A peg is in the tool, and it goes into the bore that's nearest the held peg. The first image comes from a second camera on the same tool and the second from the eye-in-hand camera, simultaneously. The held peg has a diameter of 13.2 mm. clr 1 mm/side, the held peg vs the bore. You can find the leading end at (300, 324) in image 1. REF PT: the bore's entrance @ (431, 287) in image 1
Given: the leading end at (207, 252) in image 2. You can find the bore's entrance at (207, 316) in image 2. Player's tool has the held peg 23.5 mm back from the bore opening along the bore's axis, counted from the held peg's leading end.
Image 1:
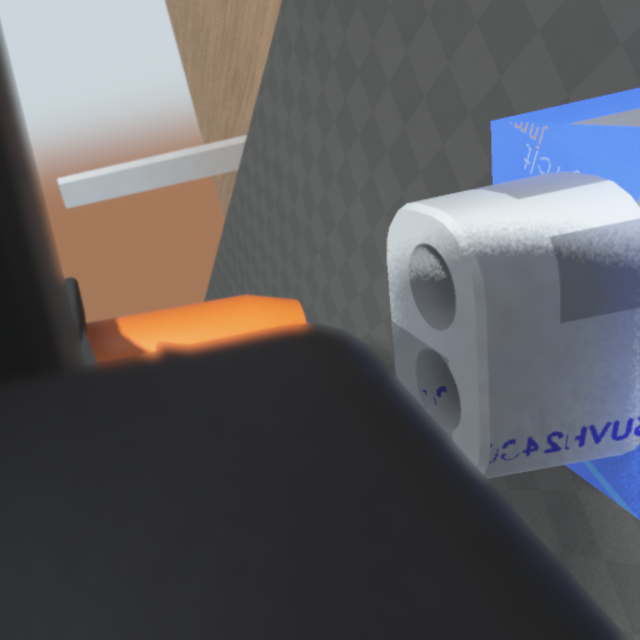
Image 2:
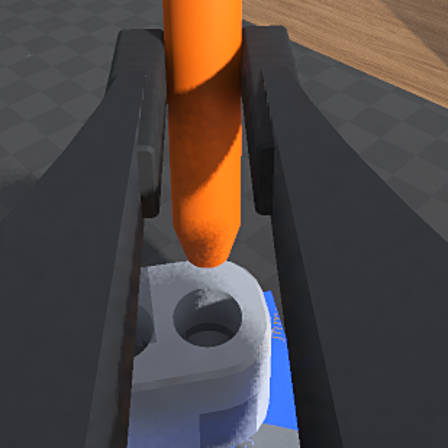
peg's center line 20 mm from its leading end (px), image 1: (181, 344)
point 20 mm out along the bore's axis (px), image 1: (312, 311)
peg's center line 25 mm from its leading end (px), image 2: (205, 146)
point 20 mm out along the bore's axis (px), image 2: (205, 249)
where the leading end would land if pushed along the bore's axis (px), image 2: (209, 332)
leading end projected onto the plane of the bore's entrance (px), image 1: (444, 295)
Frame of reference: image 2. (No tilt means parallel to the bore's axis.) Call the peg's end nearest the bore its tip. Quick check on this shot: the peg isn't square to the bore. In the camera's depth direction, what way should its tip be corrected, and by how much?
Away from the camera, 3°
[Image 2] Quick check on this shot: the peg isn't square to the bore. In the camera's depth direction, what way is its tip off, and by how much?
Toward the camera, 3°
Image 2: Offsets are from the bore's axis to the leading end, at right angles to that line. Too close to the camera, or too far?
Too close.
